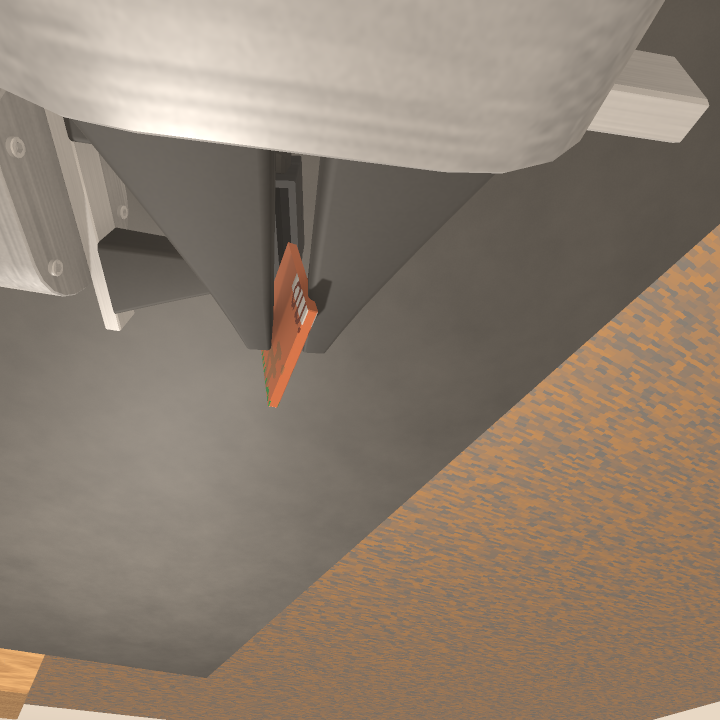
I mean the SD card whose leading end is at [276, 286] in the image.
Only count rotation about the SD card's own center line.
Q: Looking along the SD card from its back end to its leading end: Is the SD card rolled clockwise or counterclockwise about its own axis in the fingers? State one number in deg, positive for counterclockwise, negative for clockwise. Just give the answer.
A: -15.9

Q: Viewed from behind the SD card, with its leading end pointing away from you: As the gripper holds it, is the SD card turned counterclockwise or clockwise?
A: clockwise
